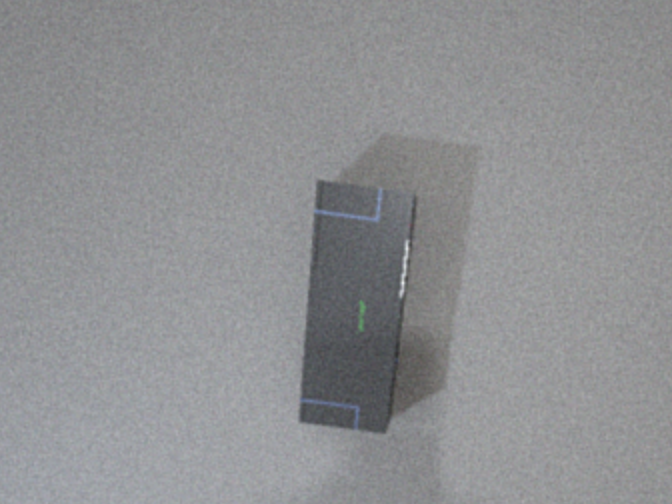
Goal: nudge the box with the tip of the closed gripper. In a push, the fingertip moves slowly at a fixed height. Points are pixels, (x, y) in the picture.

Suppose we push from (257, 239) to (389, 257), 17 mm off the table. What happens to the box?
It slides, and turns clockwise by about 40° (seen from above).
